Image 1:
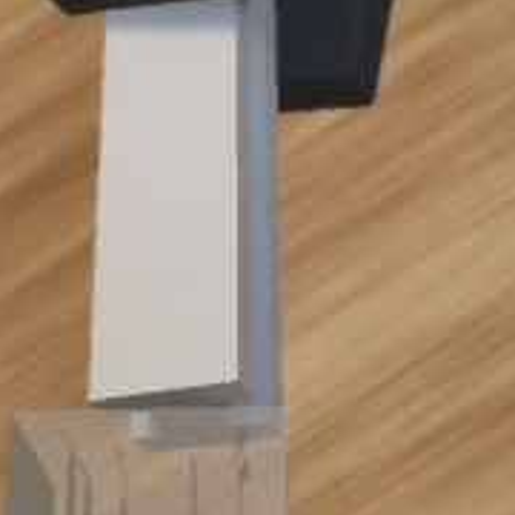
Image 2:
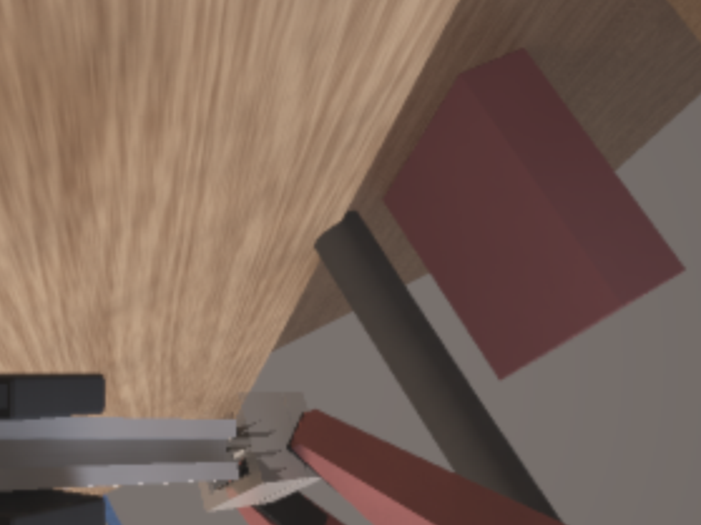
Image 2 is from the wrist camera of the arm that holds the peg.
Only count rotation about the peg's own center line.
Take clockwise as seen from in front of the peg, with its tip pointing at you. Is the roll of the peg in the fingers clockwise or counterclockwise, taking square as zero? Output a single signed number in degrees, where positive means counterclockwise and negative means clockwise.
-9

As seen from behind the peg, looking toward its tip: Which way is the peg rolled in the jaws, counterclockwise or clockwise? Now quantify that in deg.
9° counterclockwise

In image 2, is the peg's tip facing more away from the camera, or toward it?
away

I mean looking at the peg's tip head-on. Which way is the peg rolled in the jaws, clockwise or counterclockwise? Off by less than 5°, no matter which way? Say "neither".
clockwise

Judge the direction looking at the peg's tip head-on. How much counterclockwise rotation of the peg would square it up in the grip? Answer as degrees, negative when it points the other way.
9
